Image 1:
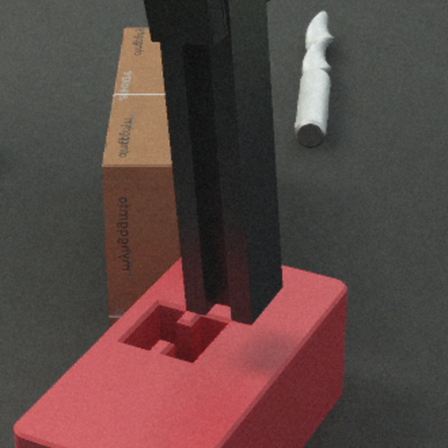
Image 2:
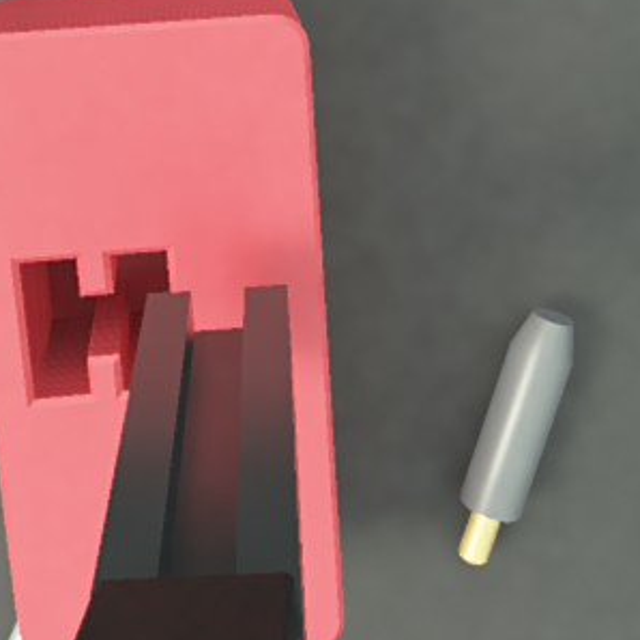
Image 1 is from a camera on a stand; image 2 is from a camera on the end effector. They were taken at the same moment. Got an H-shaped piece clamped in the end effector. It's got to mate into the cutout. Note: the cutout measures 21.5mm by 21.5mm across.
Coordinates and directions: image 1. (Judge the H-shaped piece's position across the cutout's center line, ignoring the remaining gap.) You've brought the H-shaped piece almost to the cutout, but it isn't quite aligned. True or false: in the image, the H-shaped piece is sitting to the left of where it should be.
False
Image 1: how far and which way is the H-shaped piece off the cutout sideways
16.0 mm right
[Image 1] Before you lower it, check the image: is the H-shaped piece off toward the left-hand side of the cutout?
No
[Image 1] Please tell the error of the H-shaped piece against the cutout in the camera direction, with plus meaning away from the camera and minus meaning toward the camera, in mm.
-7.6 mm
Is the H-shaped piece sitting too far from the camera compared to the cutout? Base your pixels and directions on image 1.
No
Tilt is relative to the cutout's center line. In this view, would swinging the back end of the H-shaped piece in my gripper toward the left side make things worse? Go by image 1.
Yes
